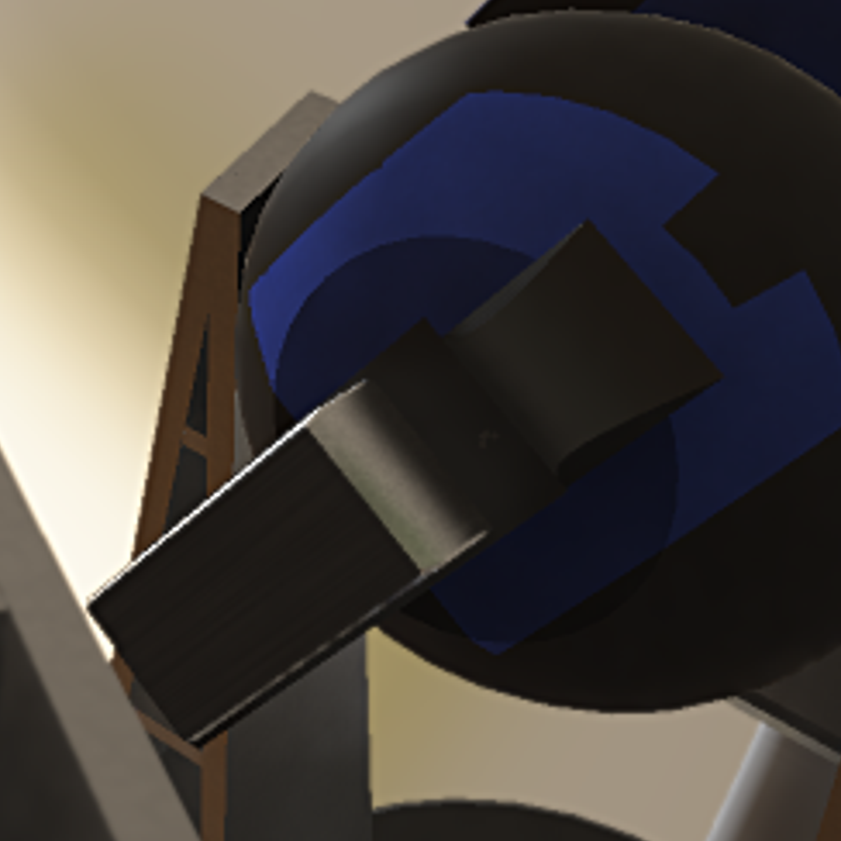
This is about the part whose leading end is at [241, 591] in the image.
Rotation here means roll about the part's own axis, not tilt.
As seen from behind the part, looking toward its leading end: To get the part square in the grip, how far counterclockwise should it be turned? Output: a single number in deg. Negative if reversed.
-29
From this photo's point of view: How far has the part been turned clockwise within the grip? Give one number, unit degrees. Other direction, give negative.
29
